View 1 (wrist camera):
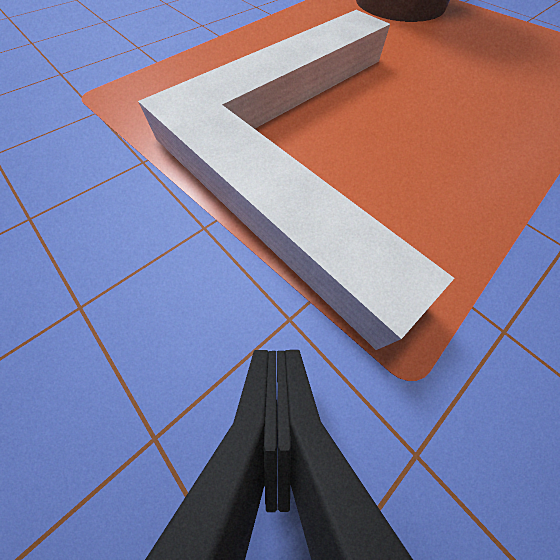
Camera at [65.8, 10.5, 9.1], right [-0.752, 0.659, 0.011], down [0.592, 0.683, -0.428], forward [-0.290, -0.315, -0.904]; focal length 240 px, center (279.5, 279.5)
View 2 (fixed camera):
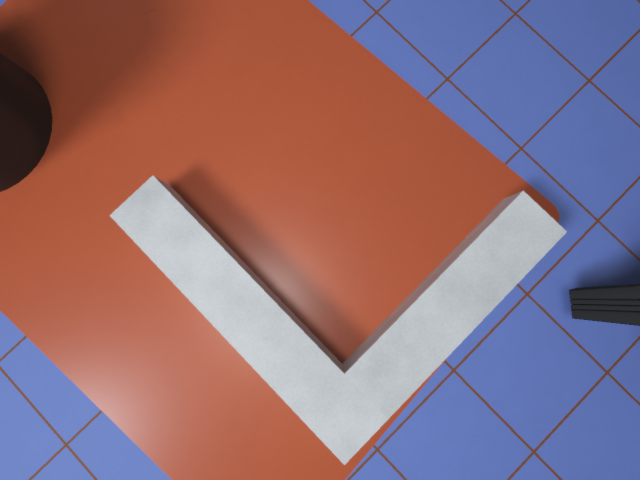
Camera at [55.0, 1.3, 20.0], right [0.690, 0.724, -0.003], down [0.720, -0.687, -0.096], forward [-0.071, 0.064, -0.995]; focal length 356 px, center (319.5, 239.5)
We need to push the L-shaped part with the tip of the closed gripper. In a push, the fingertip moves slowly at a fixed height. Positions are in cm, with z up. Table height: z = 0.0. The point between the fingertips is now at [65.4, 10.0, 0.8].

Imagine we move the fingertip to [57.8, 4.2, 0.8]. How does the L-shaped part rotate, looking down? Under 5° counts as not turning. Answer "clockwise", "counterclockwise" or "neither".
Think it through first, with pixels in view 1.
The push goes from [276, 373] to [315, 170].
In view 1, it goes mostly up.
The center of mass is at [284, 123]. Projected to the push's height, it's at [283, 127].
The push's line passes right of the center of mass.
Pushing up, right of the center of mass, turns it counterclockwise.
Answer: counterclockwise

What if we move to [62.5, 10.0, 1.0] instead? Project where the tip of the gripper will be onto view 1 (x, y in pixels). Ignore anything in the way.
[340, 314]

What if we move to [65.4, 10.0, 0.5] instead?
[276, 374]

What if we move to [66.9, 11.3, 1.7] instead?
[264, 449]

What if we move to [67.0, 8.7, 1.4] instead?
[208, 372]

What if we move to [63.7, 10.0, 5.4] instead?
[351, 283]
